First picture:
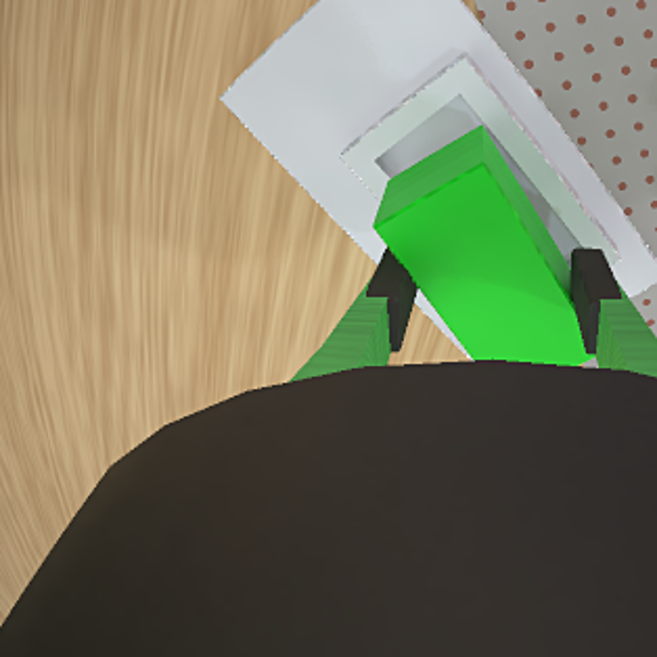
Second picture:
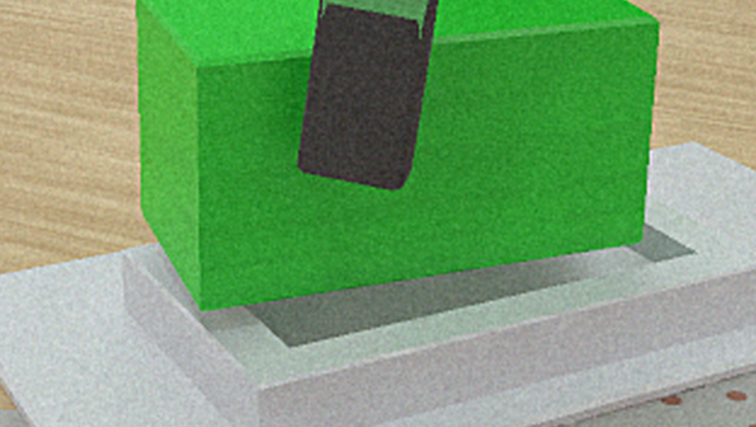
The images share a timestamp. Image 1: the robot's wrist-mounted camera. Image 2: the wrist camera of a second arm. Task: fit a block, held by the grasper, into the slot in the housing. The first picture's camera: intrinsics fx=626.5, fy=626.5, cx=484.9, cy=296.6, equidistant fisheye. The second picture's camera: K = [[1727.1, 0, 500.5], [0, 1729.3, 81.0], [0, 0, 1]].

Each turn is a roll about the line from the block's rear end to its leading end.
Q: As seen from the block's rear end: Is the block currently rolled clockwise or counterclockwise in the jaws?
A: counterclockwise

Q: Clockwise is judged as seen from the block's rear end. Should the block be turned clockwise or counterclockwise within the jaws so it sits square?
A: clockwise
